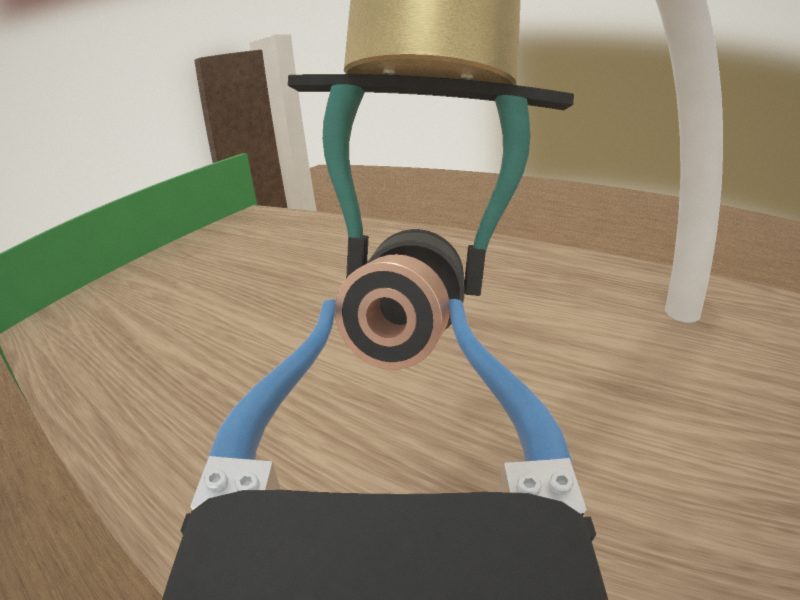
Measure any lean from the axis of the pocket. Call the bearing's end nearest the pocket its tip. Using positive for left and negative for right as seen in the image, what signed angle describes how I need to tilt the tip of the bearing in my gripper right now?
10°
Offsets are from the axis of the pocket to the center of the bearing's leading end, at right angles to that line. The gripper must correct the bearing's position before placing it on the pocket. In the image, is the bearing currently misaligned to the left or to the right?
To the left
